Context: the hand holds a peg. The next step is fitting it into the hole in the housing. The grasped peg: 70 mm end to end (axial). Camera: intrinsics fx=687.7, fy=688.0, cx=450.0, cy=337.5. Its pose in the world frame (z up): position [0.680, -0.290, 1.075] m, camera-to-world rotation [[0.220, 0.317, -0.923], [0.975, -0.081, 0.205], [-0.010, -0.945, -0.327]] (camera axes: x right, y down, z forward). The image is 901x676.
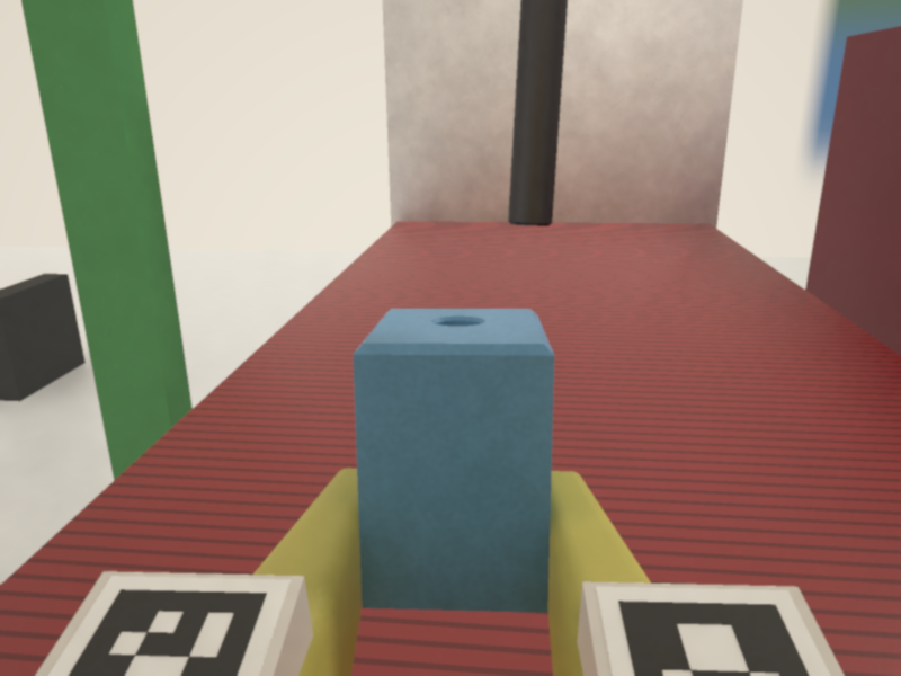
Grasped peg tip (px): [529, 225]
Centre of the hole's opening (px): [458, 321]
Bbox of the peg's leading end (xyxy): [507, 224, 552, 226]
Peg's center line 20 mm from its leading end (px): [540, 53]
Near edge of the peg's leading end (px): [531, 226]
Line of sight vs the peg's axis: 88.5°
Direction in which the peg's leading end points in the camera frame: [-0.04, 0.98, 0.19]
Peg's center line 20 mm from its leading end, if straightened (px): [532, 53]
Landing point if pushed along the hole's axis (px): [528, 321]
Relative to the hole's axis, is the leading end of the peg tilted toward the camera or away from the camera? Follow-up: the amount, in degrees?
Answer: Toward, 1.0°
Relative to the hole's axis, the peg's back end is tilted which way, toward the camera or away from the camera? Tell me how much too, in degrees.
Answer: Away, 1.0°
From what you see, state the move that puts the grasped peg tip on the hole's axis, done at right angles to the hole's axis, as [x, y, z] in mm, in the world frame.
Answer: [-2.6, -8.5, 0.0]
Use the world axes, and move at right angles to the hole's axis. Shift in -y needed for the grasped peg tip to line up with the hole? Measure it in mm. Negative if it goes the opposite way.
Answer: 8.5
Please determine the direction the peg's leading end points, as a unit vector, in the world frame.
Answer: [0.12, -0.08, -0.99]
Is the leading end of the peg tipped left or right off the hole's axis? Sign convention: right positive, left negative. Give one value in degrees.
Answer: -2.7
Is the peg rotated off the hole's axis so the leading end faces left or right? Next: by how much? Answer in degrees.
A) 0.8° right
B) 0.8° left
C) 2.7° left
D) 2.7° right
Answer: C
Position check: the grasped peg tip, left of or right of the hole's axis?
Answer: Right
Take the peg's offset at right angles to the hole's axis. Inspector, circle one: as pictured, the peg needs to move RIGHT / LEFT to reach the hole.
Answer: Left
